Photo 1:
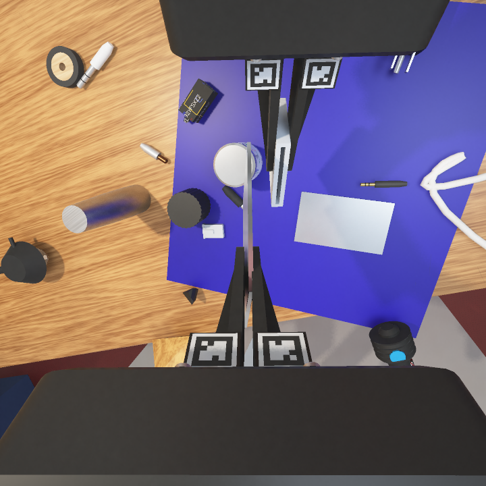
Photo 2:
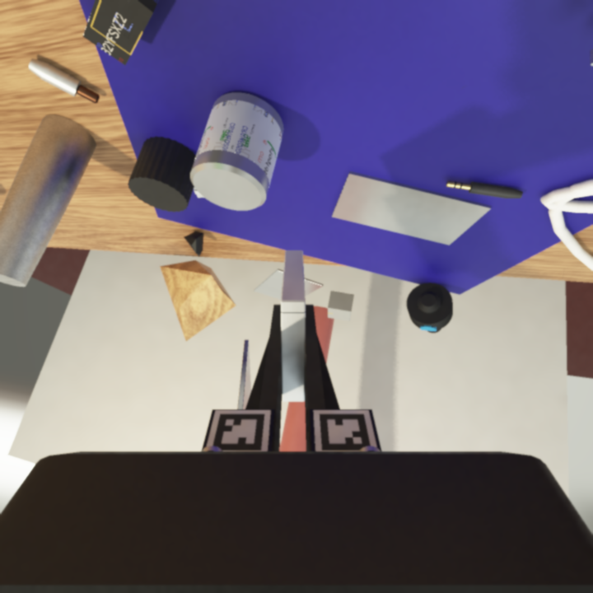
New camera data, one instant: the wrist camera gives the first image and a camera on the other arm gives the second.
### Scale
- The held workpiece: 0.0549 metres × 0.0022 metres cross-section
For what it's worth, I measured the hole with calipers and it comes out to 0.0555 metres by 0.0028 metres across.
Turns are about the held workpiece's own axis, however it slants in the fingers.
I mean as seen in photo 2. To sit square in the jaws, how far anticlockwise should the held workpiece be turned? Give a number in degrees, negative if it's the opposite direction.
-4
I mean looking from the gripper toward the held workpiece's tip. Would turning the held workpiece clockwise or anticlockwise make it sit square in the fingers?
Anticlockwise
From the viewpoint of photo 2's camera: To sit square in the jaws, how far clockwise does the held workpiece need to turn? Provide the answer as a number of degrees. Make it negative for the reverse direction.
+4
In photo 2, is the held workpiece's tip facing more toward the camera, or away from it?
Toward
